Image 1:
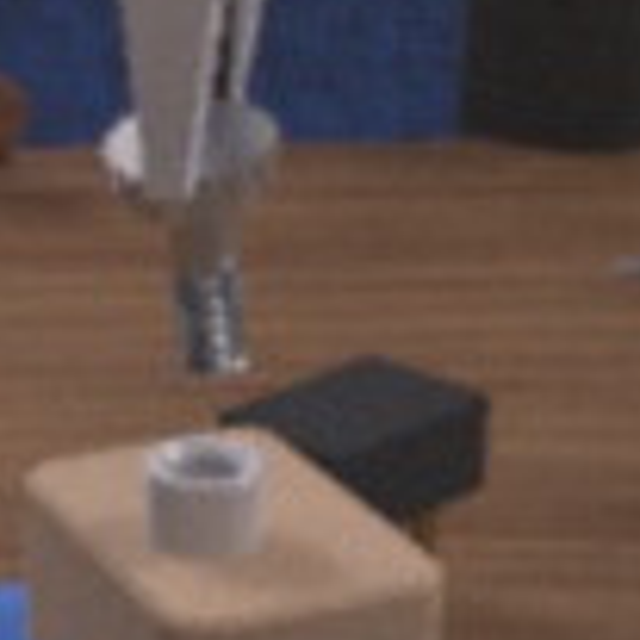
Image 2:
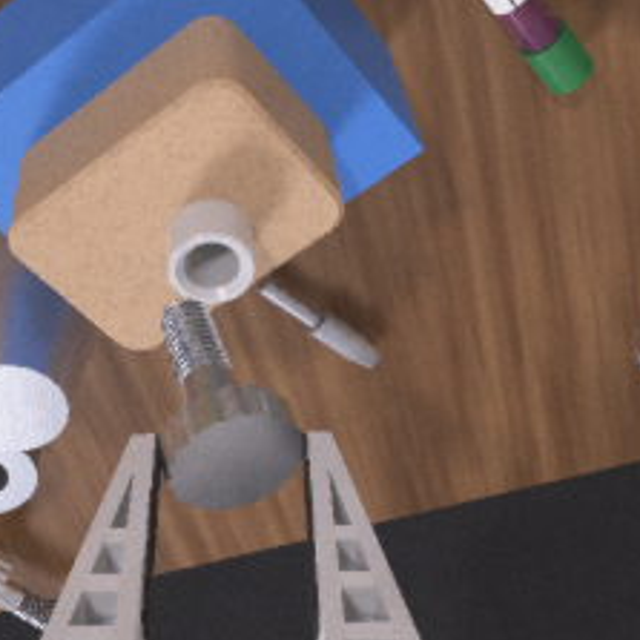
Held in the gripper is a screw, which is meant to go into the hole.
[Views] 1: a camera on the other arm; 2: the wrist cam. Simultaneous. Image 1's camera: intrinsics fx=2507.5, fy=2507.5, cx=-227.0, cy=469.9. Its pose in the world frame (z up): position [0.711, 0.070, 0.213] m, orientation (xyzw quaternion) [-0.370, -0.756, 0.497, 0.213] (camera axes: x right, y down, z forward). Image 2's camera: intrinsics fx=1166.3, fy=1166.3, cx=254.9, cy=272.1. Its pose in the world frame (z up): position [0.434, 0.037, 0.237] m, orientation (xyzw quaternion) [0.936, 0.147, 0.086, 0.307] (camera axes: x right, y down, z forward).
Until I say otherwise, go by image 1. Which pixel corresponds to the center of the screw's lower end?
[213, 361]
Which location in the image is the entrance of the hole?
[204, 461]
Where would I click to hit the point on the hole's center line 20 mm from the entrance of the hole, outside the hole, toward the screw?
[209, 302]
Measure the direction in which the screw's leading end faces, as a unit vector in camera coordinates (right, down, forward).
[0.19, 0.81, 0.56]
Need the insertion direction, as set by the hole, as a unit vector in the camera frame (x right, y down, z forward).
[0.05, 0.91, 0.42]
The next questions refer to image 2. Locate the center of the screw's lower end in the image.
[183, 315]
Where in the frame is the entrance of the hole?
[212, 270]
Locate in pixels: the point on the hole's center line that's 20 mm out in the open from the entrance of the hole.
[217, 353]
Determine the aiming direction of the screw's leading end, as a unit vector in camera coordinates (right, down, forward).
[-0.28, -0.63, 0.72]
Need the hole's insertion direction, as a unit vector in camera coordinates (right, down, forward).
[-0.07, -0.60, 0.80]
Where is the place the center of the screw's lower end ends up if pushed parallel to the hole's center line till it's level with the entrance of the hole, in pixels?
[182, 272]
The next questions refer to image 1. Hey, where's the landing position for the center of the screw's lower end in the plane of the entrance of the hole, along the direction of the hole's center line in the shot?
[210, 445]
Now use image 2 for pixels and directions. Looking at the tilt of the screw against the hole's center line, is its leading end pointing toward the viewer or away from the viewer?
Toward
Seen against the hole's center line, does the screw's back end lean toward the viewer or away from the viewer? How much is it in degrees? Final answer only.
4° away
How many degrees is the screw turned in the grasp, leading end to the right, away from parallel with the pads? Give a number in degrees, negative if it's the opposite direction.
-16
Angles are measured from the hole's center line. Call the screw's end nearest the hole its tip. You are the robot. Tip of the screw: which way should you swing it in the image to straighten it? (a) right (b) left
a
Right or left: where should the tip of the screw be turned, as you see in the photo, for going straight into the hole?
right
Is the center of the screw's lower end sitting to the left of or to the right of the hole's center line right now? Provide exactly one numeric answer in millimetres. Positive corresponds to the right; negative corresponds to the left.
-4.7
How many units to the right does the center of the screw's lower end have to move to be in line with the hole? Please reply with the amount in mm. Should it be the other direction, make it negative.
4.7
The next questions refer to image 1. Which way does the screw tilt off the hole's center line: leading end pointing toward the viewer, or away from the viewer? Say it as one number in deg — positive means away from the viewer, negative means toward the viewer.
11
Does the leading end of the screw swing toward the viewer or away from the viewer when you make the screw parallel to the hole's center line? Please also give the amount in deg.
11° toward
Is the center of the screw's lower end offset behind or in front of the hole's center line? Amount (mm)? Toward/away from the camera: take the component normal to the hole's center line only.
4.6 mm behind
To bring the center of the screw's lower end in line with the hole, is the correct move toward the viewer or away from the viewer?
Toward
